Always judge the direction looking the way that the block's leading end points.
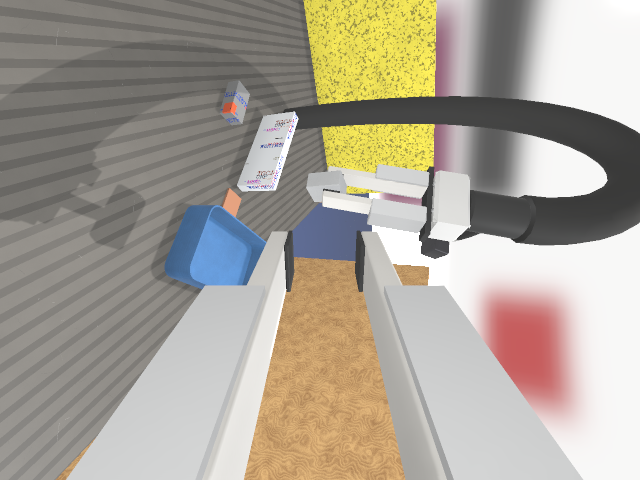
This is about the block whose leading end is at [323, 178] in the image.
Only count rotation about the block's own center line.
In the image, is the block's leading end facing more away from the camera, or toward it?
toward
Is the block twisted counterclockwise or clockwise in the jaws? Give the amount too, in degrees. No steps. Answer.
clockwise, 5°
